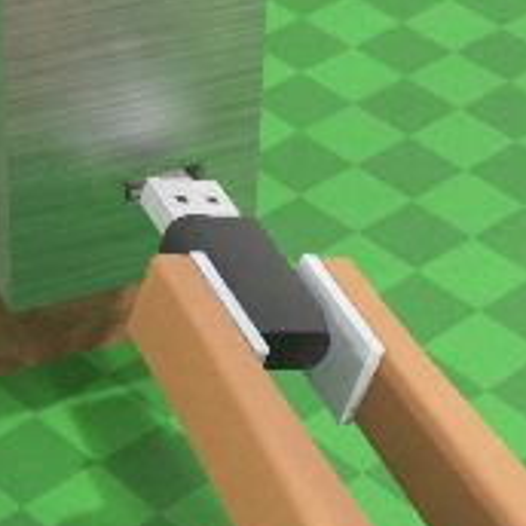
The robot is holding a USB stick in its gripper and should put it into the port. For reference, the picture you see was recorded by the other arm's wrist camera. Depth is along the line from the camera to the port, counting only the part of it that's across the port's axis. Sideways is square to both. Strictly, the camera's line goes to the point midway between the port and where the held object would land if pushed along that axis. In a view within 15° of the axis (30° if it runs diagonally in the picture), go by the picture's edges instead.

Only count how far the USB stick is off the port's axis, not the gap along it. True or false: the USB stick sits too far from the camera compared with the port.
False
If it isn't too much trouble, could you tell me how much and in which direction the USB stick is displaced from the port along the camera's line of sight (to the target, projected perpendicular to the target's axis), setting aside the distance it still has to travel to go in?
2.8 mm toward the camera
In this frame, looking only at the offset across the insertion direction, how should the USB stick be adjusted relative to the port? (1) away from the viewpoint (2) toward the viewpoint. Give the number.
1
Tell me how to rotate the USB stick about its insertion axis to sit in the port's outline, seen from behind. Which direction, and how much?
Counterclockwise, 18 degrees
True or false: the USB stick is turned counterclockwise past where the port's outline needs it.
False
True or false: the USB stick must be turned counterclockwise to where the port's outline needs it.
True
